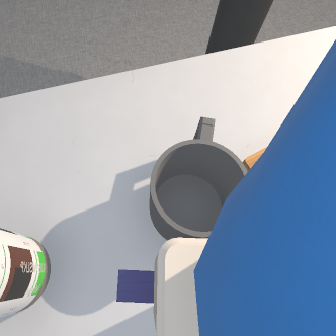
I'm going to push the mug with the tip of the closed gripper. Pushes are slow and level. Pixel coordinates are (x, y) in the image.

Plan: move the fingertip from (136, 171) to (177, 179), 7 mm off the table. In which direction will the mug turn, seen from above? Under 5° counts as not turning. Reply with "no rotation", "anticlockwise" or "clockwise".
clockwise
